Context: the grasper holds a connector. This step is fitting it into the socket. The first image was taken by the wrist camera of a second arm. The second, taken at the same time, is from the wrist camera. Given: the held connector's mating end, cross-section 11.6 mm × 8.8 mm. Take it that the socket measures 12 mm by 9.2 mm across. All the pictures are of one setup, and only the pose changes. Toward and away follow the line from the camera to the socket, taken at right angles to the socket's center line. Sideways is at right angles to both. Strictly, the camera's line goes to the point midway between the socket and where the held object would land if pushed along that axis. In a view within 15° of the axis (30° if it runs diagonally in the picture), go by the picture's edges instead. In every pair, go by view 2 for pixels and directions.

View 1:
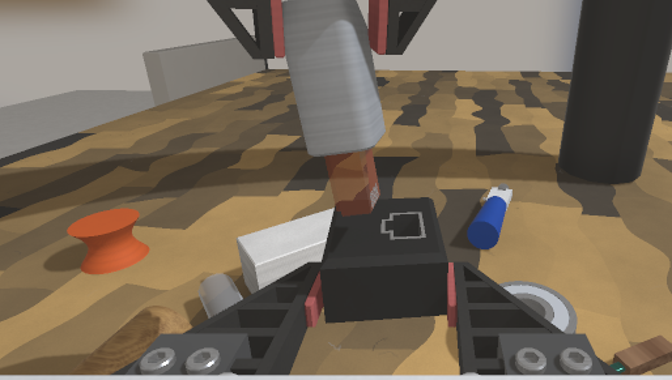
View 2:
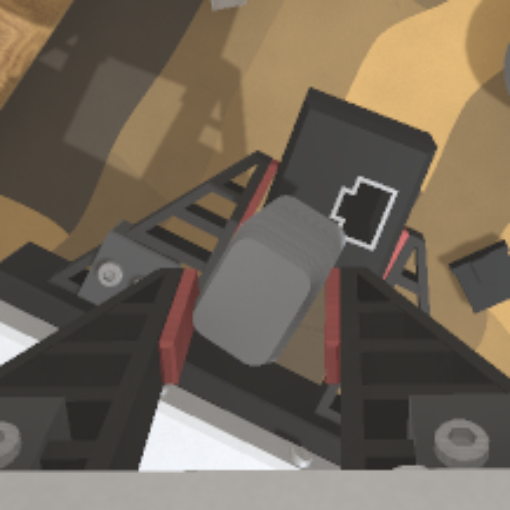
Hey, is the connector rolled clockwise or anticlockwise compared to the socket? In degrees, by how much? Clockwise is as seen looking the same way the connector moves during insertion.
9 deg clockwise
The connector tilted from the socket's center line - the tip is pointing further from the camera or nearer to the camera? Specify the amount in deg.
8 deg further
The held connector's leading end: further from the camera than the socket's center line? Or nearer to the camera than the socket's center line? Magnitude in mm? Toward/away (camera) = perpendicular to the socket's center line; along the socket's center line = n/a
3.2 mm further
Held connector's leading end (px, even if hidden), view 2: x=303, y=238
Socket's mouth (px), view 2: x=365, y=213
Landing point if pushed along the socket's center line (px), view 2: x=306, y=223
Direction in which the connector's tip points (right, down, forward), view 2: [0.12, -0.02, 0.99]

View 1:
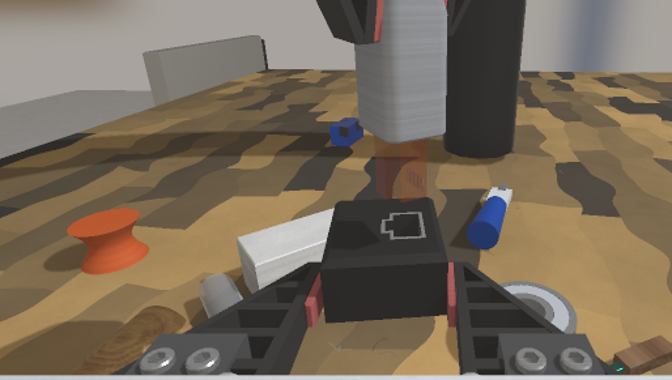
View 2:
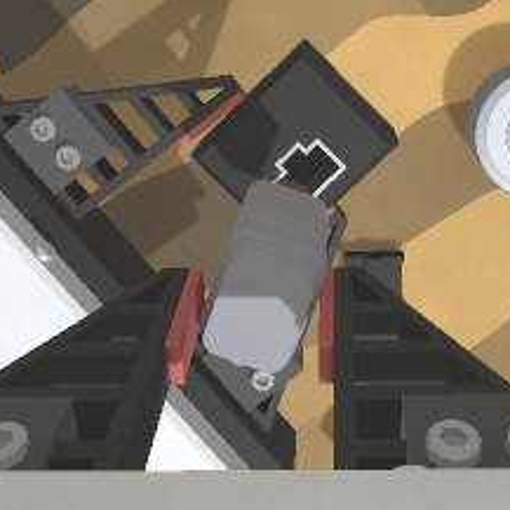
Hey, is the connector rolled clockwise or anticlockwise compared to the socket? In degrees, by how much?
25 deg anticlockwise
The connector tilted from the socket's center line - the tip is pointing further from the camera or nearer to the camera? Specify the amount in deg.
0 deg
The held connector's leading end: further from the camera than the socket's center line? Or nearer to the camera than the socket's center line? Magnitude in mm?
3.9 mm further
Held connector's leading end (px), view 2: x=282, y=207
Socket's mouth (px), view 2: x=308, y=174
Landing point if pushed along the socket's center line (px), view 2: x=286, y=189
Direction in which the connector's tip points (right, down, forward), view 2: [0.01, -0.19, 0.98]

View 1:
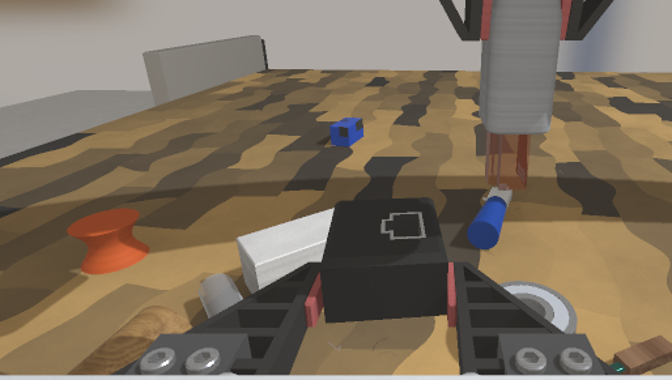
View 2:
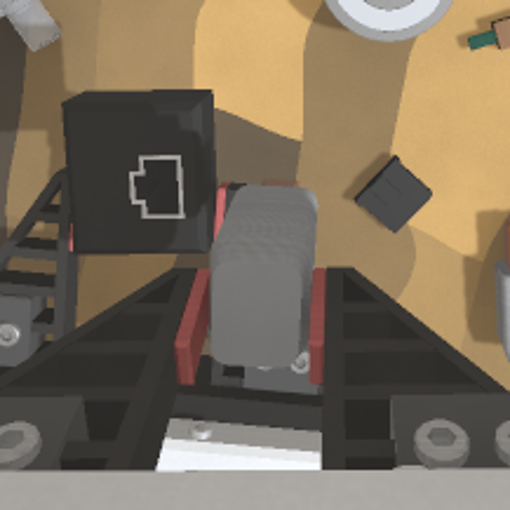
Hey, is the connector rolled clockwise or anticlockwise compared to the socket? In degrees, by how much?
4 deg clockwise
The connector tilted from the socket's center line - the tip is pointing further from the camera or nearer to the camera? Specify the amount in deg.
0 deg
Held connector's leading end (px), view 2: x=280, y=207
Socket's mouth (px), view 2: x=161, y=187
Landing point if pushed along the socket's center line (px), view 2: x=285, y=190
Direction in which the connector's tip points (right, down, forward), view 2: [0.01, -0.19, 0.98]
